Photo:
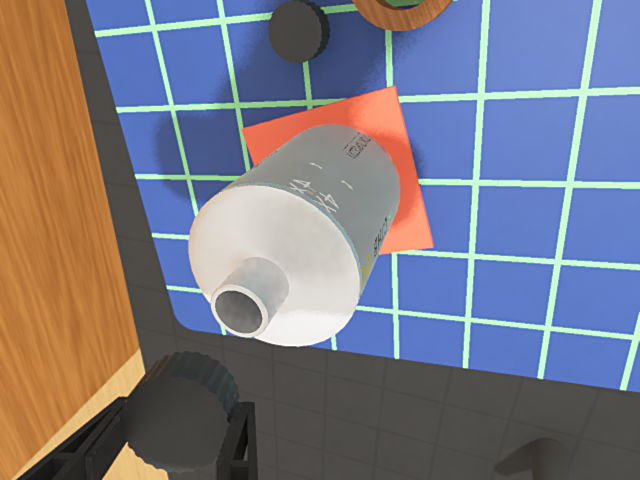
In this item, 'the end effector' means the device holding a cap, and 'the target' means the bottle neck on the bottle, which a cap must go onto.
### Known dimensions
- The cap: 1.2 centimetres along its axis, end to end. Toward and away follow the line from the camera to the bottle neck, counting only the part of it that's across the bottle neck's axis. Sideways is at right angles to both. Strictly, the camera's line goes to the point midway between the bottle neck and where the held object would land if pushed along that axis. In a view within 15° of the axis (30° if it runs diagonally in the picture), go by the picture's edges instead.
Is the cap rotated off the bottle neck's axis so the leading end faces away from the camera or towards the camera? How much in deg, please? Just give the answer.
22 deg away

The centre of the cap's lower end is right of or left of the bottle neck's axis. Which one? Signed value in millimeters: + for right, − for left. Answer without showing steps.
3.7
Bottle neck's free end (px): (238, 312)
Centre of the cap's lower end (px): (190, 396)
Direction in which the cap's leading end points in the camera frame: [0.02, -0.22, 0.97]

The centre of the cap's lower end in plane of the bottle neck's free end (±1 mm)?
No
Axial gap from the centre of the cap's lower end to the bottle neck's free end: 34.0 mm
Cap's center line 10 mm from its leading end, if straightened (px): (167, 426)
